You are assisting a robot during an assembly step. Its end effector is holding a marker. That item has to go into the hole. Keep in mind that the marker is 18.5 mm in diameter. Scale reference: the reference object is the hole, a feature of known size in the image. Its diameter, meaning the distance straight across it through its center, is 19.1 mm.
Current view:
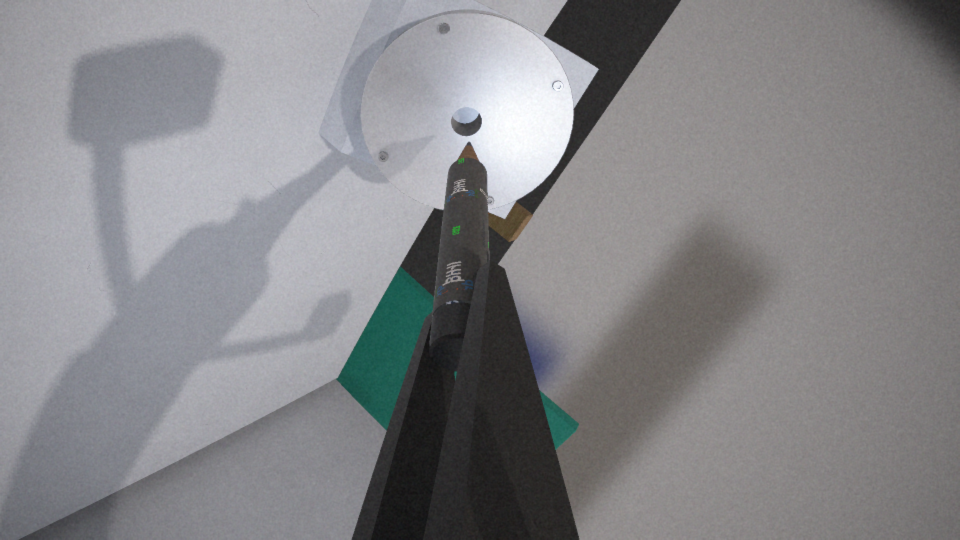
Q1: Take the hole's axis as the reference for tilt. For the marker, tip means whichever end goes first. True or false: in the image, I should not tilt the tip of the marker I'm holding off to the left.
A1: False

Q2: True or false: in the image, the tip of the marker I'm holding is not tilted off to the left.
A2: True

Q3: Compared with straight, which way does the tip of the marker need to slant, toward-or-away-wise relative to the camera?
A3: Away from the camera

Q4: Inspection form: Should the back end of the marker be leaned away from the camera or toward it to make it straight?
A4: The back end should be leaned 5° toward the camera.

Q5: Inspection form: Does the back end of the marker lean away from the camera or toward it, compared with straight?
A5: The back end leans 5° away from the camera.
